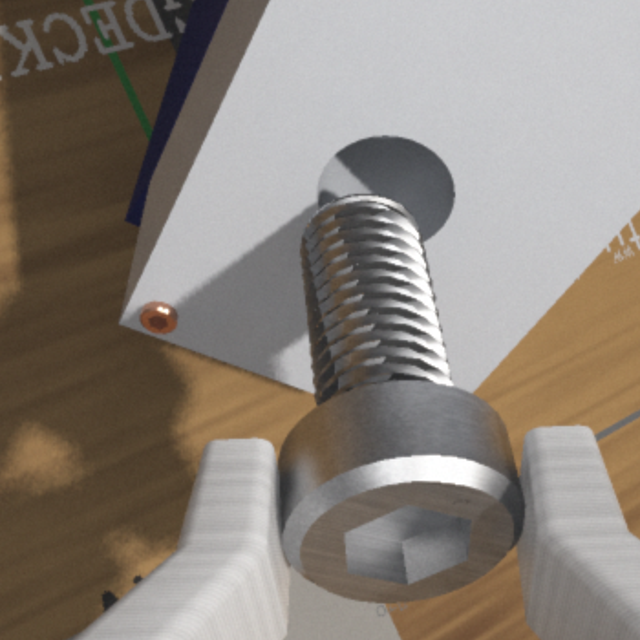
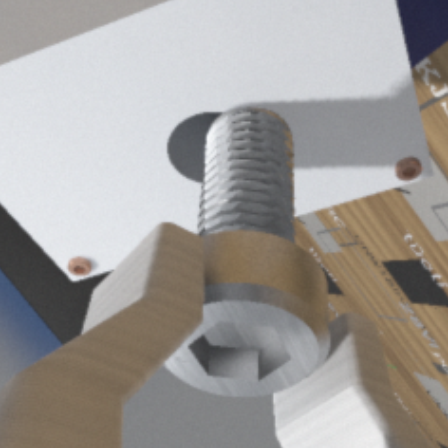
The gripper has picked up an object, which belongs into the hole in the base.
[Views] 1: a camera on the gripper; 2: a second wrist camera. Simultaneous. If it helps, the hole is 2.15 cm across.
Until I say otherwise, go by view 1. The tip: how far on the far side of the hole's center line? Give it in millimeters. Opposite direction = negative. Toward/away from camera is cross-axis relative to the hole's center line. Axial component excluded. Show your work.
View 1: tip at [361, 241], hole at [386, 196]
View 2: tip at [250, 140], hole at [214, 150]
Let g be the gap along the axis, d the offset away from view 1's camera, and s the offset to the right in view 1
s ≈ -4.1 mm
In view 1 it looks 6.9 mm out along the axis: 0.59 g + 0.81 d + 0.02 s = 6.9
In view 2 it looks -1.9 mm out along the axis: 0.65 g - 0.58 d - 0.49 s = -1.9
Solving: g = 1.0 mm, d = 7.9 mm
So: 7.9
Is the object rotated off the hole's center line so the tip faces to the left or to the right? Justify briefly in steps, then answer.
Tip at [361, 241]
50 mm back along its center line: [398, 485]
If it were straight, that would be at [360, 488]
The difference has a component of 38.7 px to the right
At about 7.65 px/mm, that's 38.7 / 7.65 = 5.1 mm
Its rear end leans asin(5.1 / 50) = 6° that way, so its tip points to the left
So: Left
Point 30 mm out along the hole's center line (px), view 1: [389, 331]
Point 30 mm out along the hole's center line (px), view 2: [216, 247]
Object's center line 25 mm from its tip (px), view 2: [246, 215]
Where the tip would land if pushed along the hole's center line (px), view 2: [249, 137]
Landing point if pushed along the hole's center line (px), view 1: [361, 237]
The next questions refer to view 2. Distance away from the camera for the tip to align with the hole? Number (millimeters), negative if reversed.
3.1
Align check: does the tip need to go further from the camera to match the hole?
Yes
